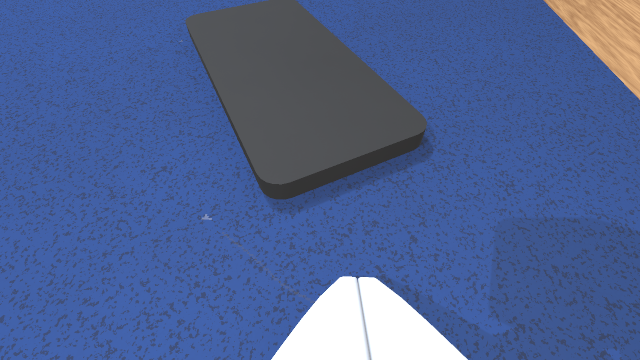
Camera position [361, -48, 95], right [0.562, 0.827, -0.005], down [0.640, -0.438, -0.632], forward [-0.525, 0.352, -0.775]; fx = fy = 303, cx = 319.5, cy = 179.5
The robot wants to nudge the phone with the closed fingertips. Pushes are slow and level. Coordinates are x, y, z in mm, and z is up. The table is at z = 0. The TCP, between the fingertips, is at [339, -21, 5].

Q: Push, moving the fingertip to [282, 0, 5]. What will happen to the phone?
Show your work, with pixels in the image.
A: The push goes from [357, 283] to [310, 143].
In the image, it goes mostly up.
The center of mass is at [283, 68].
The push's line passes through the center of mass.
Pushing up, through the center of mass, slides it with almost no turn.
Answer: It slides along with almost no turn.

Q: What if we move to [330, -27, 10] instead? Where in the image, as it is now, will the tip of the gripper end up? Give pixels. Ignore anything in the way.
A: [323, 261]
